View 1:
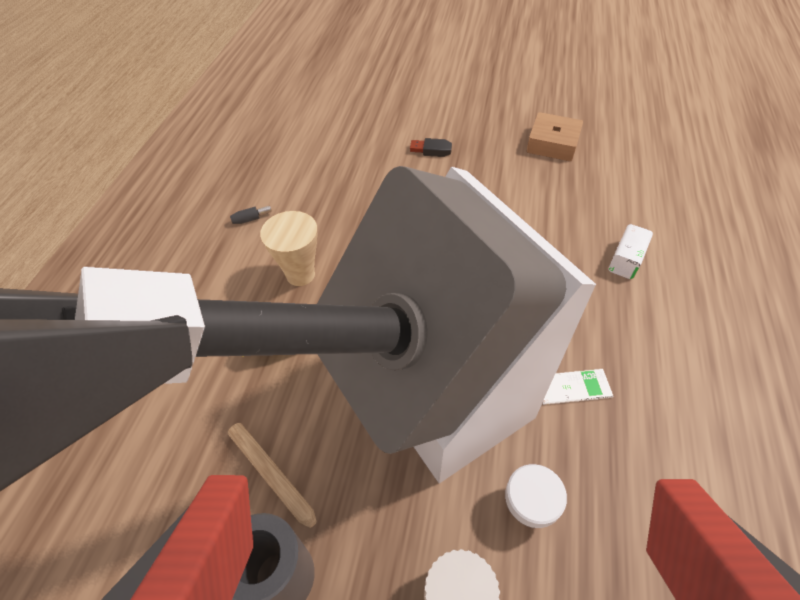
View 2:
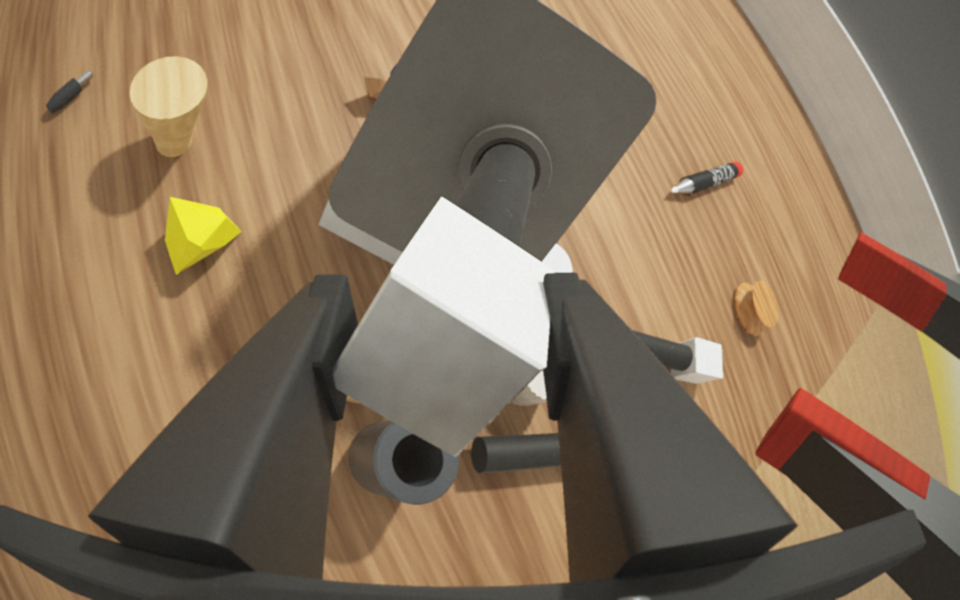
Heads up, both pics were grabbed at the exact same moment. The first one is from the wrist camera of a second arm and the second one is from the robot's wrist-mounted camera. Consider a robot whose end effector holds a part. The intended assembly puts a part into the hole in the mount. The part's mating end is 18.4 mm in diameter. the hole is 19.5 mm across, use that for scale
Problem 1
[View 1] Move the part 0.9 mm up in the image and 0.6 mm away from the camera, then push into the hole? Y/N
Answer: No. That move goes the wrong way. Tilt the part's rear end 3.8° down in the image and 9.3° towards the camera, pivoting on its tip. Shift the part 0.9 mm down in the image and 0.6 mm away from the camera. Then slide it straight in.
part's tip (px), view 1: (386, 329)
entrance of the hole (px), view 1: (390, 331)
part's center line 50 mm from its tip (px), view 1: (268, 328)
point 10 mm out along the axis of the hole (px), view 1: (372, 333)
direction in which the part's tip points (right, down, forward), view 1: [0.80, 0.04, 0.60]
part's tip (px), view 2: (507, 171)
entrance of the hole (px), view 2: (505, 171)
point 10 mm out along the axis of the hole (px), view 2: (507, 180)
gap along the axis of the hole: 2.9 mm
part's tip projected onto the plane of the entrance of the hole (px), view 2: (506, 168)
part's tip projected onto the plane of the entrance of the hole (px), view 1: (391, 329)
